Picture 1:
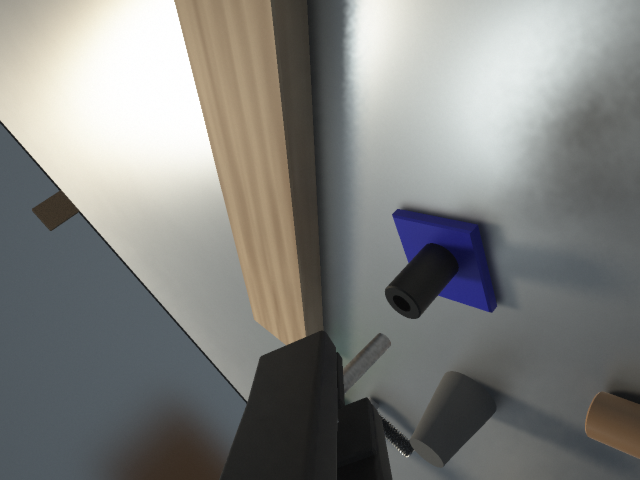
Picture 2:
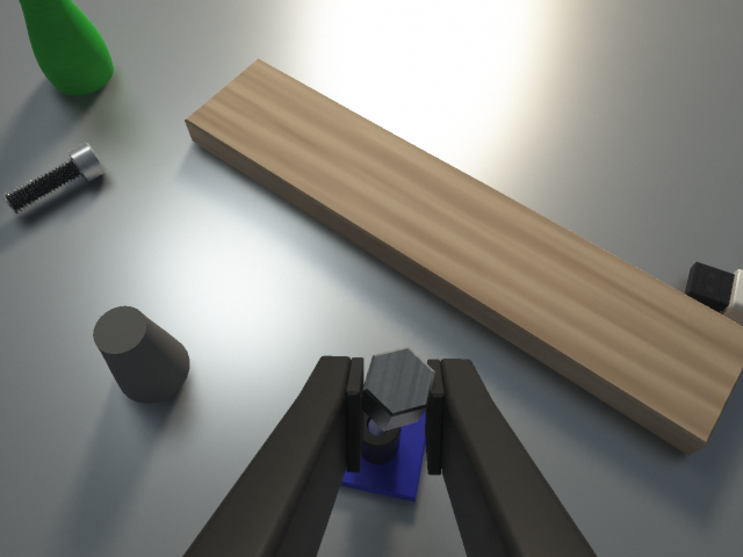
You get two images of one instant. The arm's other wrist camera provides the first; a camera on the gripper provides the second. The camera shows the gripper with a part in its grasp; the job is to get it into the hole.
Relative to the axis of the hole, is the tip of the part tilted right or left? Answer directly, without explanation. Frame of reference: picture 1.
right
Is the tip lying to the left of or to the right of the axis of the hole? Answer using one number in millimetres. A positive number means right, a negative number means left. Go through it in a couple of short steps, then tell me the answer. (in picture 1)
Tip at [384, 340], hole at [401, 303]
Gap along the axis ≈ 12.9 mm
Pushed straight in, it lands at [413, 305]
Its miss has a component of 10.7 px right
Scale that way ≈ 3.85 px/mm
Offset = 10.7 / 3.85 = 2.8 mm
=> 2.8
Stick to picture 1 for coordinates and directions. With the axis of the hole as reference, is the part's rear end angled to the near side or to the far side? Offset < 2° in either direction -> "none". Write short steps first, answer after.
If it were straight, the part would be seen about 66° from end-on
It's seen about 59° from end-on
Its rear end leans 66 - 59 = 7° to the near side, so its tip points to the far side
=> near side
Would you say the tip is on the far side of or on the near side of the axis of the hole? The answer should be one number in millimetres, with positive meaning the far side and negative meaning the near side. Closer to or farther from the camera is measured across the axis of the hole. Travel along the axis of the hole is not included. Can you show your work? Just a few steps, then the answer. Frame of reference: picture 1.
Picture 1: tip at [384, 340], hole at [401, 303]
Picture 2: tip at [377, 426], hole at [378, 423]
Let g be the gap along the axis, d the offset away from picture 1's camera, and s the offset to the right in picture 1
s ≈ 2.8 mm
In picture 1 it looks 9.8 mm out along the axis: 0.88 g + 0.47 d - 0.01 s = 9.8
In picture 2 it looks -0.6 mm out along the axis: 0.28 g + 0.76 d - 0.58 s = -0.6
Solving: g = 13.0 mm, d = -3.4 mm
=> -3.4
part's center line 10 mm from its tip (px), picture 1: [359, 365]
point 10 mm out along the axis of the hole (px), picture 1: [379, 328]
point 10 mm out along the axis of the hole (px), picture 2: [378, 411]
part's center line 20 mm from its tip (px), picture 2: [388, 404]
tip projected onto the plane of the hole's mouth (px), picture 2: [377, 441]
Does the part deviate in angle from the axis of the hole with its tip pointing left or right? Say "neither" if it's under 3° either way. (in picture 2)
left
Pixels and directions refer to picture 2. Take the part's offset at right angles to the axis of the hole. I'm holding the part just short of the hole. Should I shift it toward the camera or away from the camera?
I should shift it away from the camera.
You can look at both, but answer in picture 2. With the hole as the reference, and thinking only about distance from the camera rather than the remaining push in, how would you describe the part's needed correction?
Further from the camera
